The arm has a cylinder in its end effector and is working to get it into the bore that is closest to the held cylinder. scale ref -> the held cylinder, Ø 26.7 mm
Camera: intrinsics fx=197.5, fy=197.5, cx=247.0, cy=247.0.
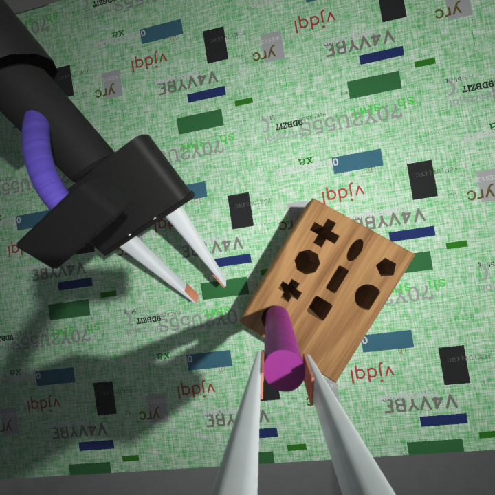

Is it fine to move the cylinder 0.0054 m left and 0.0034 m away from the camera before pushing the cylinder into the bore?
Yes. It's already straight, so go ahead.
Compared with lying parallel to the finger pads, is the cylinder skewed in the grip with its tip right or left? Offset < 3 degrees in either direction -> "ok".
ok
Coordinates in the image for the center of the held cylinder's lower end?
(277, 317)
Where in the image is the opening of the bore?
(273, 318)
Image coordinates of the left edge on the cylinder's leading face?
(266, 318)
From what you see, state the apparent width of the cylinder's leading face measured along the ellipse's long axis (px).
24 px
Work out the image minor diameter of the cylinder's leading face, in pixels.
23 px
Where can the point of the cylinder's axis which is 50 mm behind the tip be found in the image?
(279, 336)
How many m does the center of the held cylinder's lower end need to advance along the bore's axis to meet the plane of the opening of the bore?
Can't tell exactly from this far: probably 0.0000 to 0.0150 m. A closer look would settle it.
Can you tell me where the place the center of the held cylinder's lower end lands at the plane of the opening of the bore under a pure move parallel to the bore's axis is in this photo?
(277, 315)
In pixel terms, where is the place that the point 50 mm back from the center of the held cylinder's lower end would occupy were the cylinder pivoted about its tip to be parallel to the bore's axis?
(281, 336)
